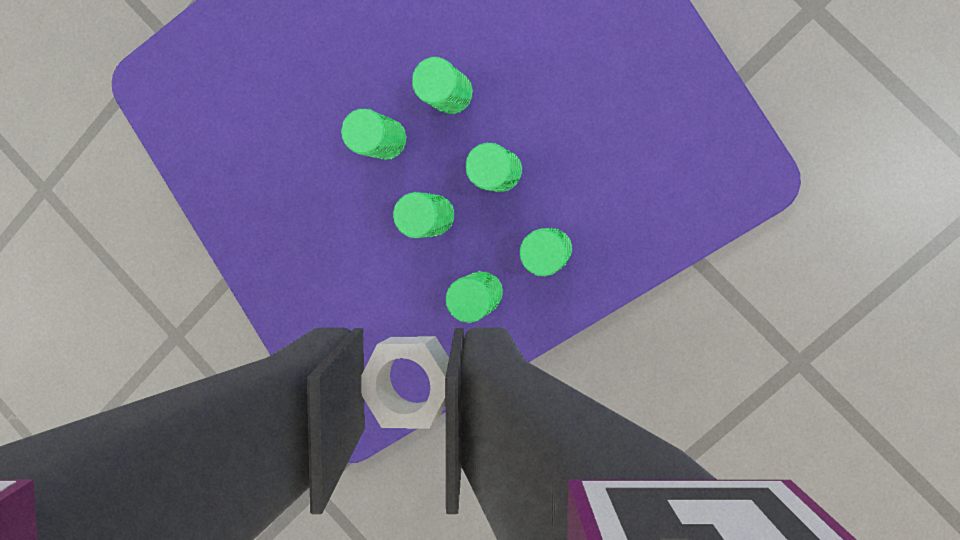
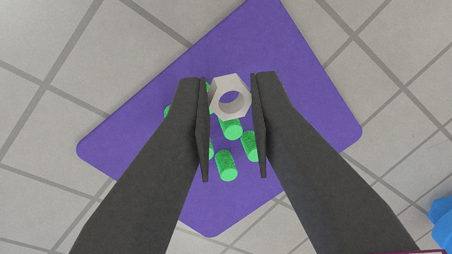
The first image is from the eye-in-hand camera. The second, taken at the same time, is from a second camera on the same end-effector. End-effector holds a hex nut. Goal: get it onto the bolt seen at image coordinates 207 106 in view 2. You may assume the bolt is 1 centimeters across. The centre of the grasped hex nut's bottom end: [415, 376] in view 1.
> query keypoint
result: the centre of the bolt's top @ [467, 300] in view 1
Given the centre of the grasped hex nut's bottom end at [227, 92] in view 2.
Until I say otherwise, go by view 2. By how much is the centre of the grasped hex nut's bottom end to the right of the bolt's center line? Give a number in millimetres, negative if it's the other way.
+10.5

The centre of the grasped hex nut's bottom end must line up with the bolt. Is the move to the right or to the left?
Left

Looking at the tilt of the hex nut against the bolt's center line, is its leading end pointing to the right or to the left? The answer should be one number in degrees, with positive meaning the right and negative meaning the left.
0

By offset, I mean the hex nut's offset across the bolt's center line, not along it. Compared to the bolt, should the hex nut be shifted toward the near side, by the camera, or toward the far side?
Toward the far side, 11.9 mm.

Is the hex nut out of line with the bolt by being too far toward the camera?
Yes

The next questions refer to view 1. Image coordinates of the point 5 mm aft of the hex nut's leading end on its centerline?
[408, 382]

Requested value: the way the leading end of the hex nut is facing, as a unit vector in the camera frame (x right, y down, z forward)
[0.19, -0.07, 0.98]

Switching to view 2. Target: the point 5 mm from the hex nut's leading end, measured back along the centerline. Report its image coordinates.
[229, 98]

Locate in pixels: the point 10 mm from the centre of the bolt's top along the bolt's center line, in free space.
[210, 118]

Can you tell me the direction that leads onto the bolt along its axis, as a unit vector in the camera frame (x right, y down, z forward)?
[-0.21, -0.56, 0.80]

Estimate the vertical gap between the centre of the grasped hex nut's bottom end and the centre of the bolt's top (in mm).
13.5 mm

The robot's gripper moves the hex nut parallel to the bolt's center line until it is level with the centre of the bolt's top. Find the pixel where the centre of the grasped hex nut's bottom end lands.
[220, 77]

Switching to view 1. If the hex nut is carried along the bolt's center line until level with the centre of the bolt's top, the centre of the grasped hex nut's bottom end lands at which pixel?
[433, 362]
